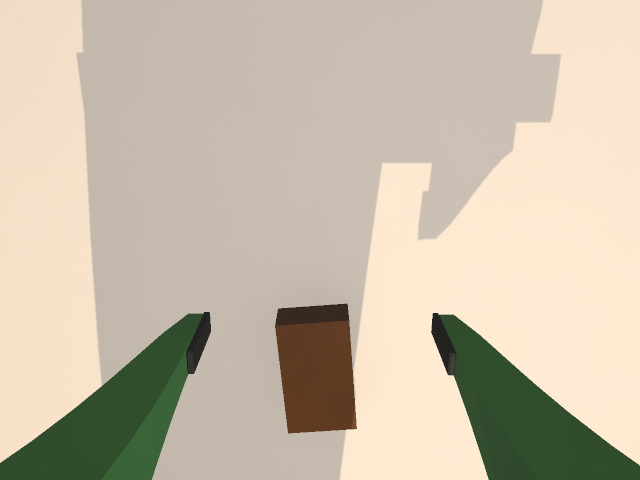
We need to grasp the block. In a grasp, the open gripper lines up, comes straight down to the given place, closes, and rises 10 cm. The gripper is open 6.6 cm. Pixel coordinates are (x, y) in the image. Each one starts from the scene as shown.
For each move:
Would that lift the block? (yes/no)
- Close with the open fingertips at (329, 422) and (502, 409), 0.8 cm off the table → no
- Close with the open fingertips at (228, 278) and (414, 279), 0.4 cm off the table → no
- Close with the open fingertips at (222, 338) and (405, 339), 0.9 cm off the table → yes
